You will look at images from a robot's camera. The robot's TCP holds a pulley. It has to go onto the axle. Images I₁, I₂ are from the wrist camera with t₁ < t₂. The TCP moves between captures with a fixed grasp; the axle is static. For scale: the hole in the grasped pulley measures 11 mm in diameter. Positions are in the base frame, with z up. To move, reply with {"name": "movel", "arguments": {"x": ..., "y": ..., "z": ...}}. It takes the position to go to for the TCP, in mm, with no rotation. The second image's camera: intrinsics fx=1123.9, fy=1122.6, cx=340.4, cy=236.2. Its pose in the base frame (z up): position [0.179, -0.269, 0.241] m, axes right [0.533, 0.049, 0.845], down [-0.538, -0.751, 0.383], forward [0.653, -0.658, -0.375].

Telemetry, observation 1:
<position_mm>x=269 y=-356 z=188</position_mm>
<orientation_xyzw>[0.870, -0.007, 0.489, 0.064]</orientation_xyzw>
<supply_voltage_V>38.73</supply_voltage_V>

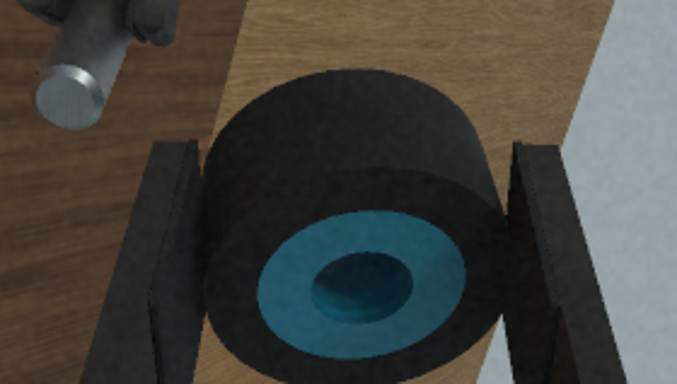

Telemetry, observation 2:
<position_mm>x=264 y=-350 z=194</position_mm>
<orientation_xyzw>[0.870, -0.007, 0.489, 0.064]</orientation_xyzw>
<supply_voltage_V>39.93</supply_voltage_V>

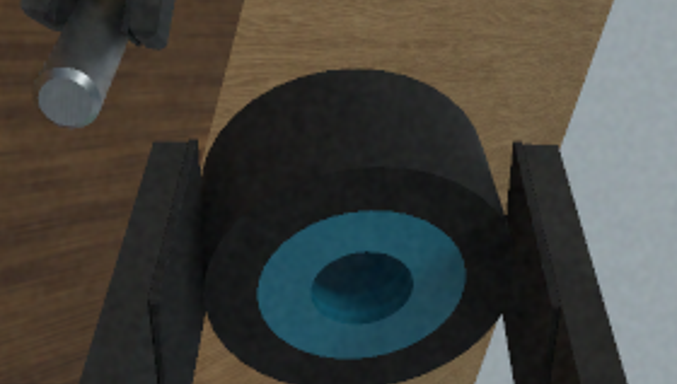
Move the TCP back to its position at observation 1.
{"name": "movel", "arguments": {"x": 269, "y": -356, "z": 188}}
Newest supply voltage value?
39.93 V
